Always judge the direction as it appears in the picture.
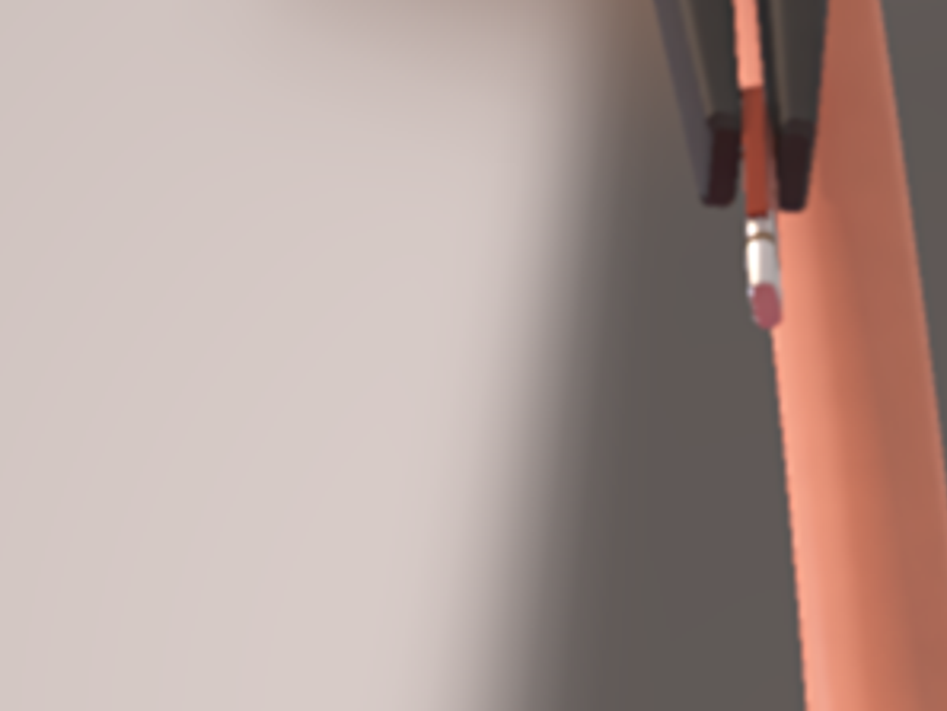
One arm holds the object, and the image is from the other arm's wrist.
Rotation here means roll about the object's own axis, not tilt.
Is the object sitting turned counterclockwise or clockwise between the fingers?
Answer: counterclockwise

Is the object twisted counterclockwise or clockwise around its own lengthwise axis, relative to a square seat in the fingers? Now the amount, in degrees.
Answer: counterclockwise, 17 degrees
